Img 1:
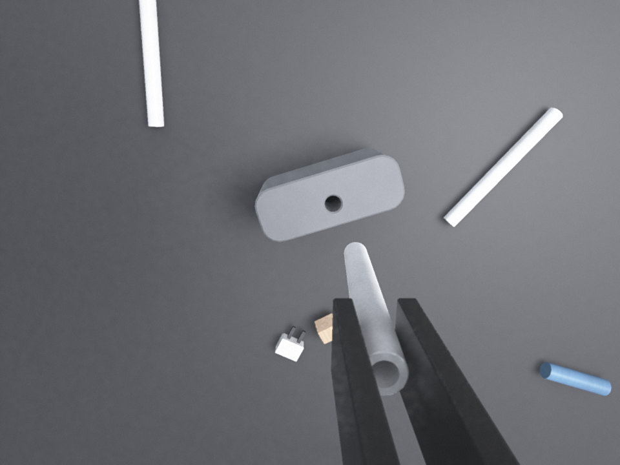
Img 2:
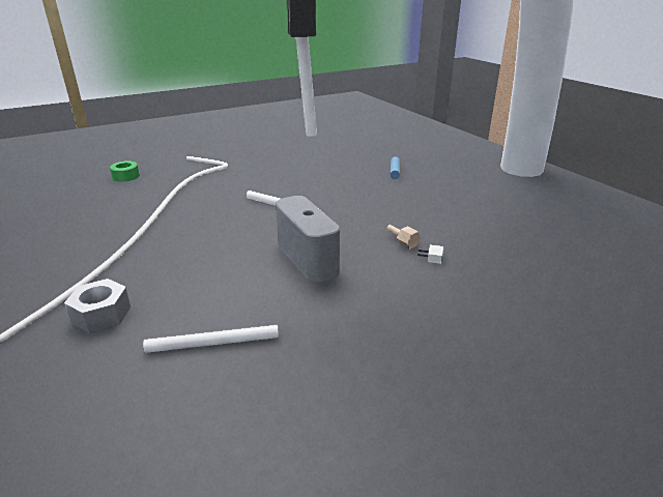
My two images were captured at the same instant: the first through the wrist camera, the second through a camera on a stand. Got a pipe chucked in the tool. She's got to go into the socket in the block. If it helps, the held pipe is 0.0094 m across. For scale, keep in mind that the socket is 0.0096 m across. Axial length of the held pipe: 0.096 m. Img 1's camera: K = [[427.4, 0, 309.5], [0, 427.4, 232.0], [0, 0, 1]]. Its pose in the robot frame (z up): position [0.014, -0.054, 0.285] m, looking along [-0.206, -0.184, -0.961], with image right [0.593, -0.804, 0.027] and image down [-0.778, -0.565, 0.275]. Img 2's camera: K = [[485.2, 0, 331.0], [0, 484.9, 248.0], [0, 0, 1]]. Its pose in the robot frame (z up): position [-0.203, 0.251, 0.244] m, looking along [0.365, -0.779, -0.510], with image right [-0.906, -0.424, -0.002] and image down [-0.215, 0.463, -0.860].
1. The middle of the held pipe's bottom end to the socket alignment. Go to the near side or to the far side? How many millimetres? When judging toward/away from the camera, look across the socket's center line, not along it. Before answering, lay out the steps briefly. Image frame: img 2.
Img 2: tip at (311, 134), socket at (308, 212)
Img 1: tip at (355, 253), socket at (333, 204)
Let g be the gap along the axis, d the offset away from img 2's camera, and s the offset to the right in img 2
s ≈ 4.6 mm
In img 2 it looks 66.2 mm out along the axis: 0.9 g + 0.45 d = 66.2
In img 1 it looks 1.5 mm across the axis (right is positive): 0.87 d - 0.49 s = 1.5
Solving: g = 71.4 mm, d = 4.3 mm
Answer: 4.3 mm to the near side

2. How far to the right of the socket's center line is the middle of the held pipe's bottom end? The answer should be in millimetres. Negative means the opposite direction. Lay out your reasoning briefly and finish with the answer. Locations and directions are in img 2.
Tip at (311, 134), socket at (308, 212)
Gap along the axis ≈ 71.8 mm
Pushed straight in, it lands at (313, 210)
Its miss has a component of 5.1 px right
Scale that way ≈ 1.09 px/mm
Offset = 5.1 / 1.09 = 4.7 mm
Answer: 4.7

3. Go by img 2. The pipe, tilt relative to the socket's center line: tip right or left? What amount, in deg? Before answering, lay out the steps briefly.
Tip at (311, 134)
50 mm back along its center line: (305, 73)
If it were straight, that would be at (310, 72)
The difference has a component of 4.6 px left
At about 1.27 px/mm, that's 4.6 / 1.27 = 3.6 mm
Its tail end leans asin(3.6 / 50) = 4° that way, so its tip points right
Answer: 4 deg right

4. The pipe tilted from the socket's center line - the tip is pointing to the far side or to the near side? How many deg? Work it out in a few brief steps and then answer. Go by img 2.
If it were straight, the pipe would be seen about 73° from end-on
It's seen about 68° from end-on
Its tail end leans 73 - 68 = 5° to the near side, so its tip points to the far side
Answer: 5 deg to the far side

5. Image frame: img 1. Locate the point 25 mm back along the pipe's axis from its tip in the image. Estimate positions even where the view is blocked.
(359, 270)

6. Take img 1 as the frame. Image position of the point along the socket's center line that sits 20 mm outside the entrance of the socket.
(336, 212)

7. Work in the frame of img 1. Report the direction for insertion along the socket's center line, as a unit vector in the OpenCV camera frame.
[-0.03, -0.28, 0.96]

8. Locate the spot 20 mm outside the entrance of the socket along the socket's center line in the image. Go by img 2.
(307, 192)

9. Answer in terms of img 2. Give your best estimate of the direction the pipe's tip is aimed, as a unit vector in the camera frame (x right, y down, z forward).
[0.07, 0.81, 0.58]

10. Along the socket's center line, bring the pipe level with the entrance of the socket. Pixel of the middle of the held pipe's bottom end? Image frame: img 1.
(339, 212)

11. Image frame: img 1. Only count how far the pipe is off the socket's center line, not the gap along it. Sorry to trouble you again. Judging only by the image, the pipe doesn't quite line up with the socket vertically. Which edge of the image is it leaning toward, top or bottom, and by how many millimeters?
Bottom, 5.2 mm

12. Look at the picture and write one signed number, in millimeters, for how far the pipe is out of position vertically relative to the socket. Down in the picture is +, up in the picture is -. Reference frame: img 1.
+5.2 mm

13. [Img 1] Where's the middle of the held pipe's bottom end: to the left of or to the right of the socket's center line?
right

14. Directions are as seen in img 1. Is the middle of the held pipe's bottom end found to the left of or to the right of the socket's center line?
right
